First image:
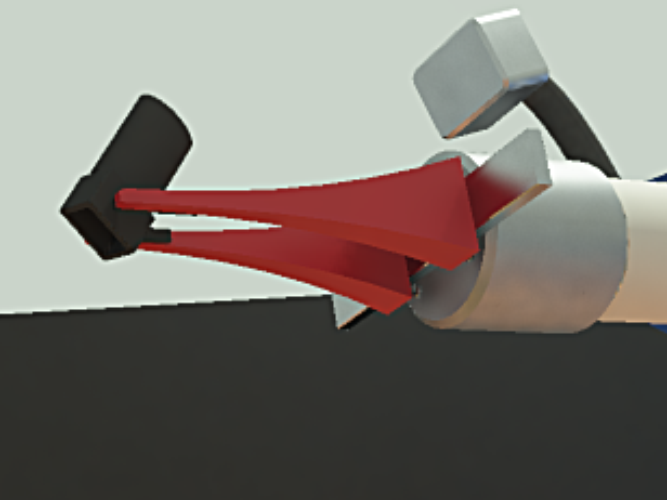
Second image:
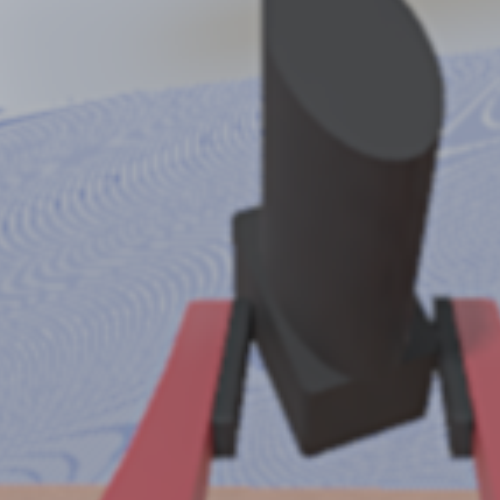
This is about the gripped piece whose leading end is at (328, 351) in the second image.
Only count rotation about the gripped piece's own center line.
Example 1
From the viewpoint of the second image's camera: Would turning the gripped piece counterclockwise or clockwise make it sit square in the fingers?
clockwise
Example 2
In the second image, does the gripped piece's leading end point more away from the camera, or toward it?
away
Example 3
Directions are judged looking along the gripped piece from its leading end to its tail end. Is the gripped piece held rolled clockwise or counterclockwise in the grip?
clockwise
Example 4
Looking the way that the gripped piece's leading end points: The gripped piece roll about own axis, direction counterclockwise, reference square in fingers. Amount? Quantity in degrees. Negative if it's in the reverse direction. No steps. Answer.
22
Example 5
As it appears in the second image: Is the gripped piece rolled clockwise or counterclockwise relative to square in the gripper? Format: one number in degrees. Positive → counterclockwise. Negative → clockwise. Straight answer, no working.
22
